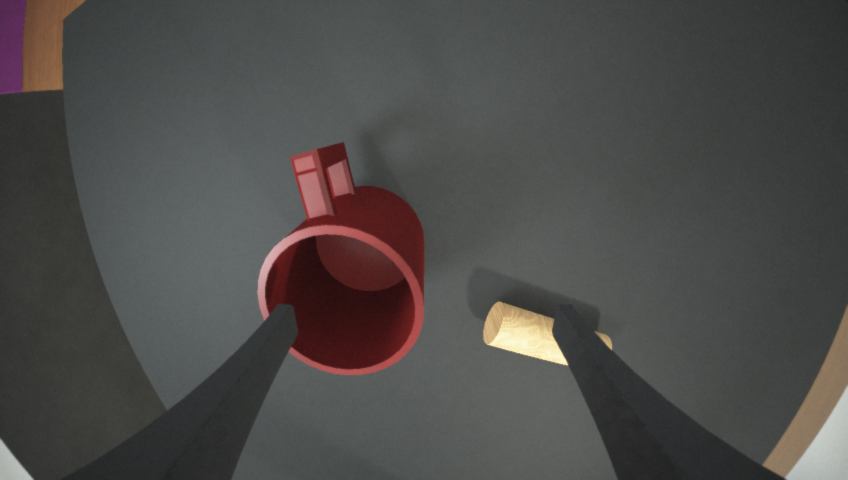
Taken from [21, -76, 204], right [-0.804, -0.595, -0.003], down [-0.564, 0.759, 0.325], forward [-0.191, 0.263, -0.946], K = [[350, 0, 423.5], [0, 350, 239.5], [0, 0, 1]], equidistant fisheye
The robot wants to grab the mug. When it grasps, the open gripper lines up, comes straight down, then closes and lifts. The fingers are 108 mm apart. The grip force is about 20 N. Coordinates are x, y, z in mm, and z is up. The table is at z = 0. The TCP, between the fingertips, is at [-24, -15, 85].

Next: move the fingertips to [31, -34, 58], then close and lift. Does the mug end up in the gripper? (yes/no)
yes
